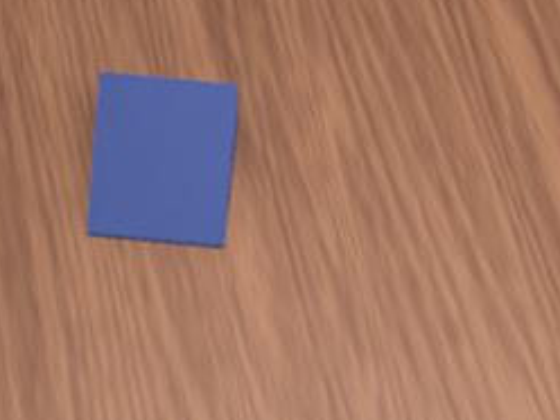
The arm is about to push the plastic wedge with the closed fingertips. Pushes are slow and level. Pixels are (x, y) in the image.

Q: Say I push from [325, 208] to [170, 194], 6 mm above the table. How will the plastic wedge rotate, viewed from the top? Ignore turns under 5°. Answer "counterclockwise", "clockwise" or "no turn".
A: clockwise

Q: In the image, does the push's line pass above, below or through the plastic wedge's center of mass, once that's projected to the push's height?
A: Below it

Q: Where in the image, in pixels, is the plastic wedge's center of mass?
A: [165, 149]

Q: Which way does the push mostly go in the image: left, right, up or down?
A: left
